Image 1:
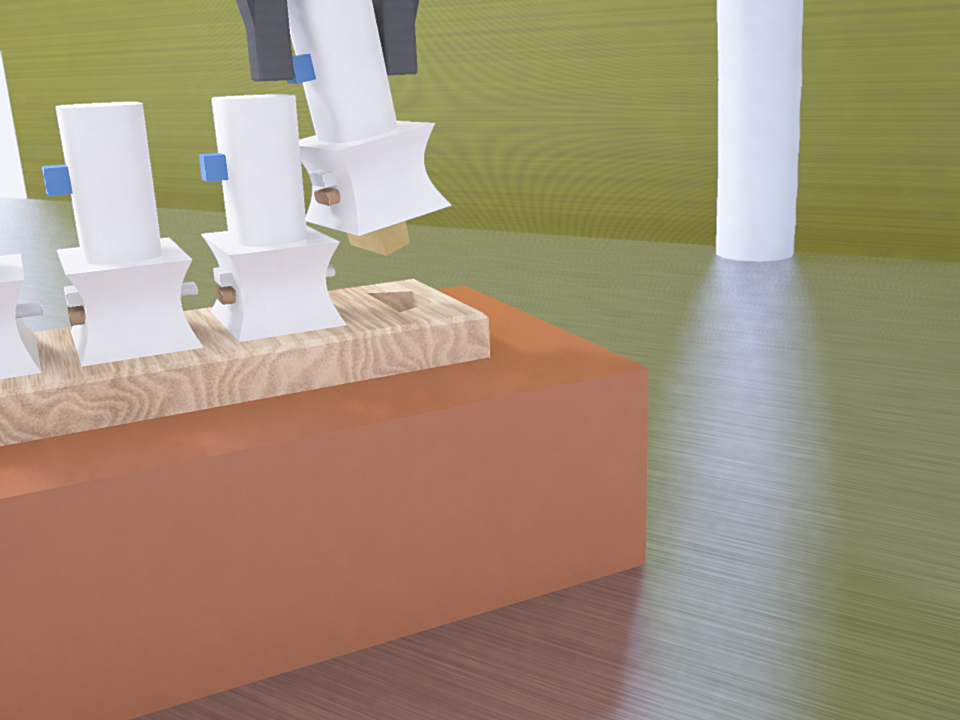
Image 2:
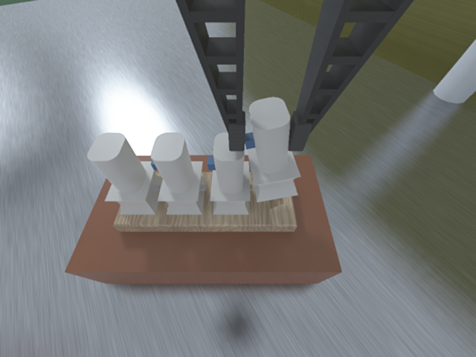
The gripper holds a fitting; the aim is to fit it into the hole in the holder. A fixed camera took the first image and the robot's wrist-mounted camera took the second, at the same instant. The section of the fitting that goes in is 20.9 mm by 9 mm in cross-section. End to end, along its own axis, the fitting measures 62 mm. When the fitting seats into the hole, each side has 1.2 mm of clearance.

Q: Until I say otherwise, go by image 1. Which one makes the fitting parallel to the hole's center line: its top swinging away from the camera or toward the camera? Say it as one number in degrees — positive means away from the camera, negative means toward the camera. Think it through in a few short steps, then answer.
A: If it were straight, the fitting would be seen about 80° from end-on
It's seen about 76° from end-on
Its top leans 80 - 76 = 4° toward the camera, so its tip points away from the camera
Answer: 4
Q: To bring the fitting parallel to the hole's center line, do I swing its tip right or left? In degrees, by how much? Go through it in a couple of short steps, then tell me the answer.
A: Tip at (383, 245)
50 mm back along its center line: (336, 43)
If it were straight, that would be at (368, 39)
The difference has a component of 32.1 px left
At about 4.23 px/mm, that's 32.1 / 4.23 = 7.6 mm
Its top leans asin(7.6 / 50) = 9° that way, so its tip points right
Answer: left, 9°
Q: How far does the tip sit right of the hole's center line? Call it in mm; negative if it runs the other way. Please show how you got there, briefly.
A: Tip at (383, 245), hole at (402, 299)
Gap along the axis ≈ 14.9 mm
Pushed straight in, it lands at (386, 301)
Its miss has a component of 15.8 px left
Scale that way ≈ 3.84 px/mm
Offset = 15.8 / 3.84 = 4.1 mm
Answer: -4.1
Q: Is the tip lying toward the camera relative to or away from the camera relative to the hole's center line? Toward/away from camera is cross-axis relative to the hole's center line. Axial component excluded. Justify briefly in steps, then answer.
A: Image 1: tip at (383, 245), hole at (402, 299)
Image 2: tip at (272, 184), hole at (275, 194)
Let g be the gap along the axis, d the offset away from image 1's camera, and s the offset to the right in image 1
s ≈ -4.1 mm
In image 1 it looks 14.1 mm out along the axis: 0.97 g + 0.24 d = 14.1
In image 2 it looks 6.4 mm out along the axis: 0.53 g + 0.85 d = 6.4
Solving: g = 15.0 mm, d = -1.8 mm
Answer: toward
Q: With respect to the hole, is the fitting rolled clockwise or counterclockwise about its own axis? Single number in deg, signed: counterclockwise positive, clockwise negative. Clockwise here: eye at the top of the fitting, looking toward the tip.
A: 6
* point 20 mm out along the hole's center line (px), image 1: (397, 223)
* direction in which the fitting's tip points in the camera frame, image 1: [0.18, 0.91, 0.37]
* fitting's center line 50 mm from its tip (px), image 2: (269, 131)
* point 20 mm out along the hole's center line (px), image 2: (279, 180)
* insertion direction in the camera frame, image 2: [0.00, 0.57, 0.82]
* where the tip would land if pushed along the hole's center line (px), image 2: (269, 195)
